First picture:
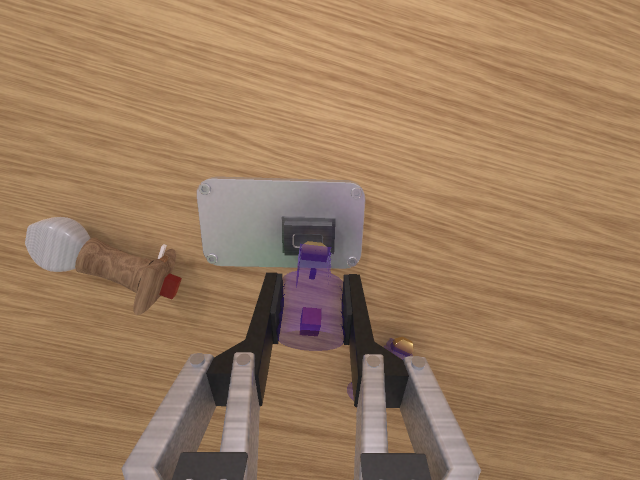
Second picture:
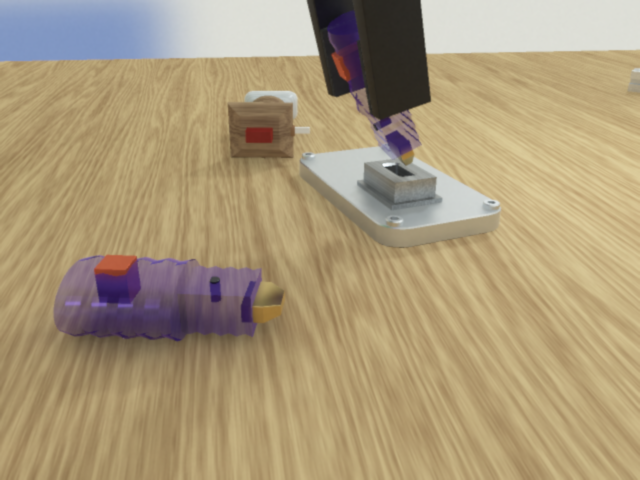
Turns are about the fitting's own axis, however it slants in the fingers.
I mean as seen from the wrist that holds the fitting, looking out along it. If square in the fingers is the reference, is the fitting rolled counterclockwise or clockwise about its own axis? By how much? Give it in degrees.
clockwise, 7.6°
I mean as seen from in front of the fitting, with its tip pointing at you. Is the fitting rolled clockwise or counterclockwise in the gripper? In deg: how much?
counterclockwise, 7.6°
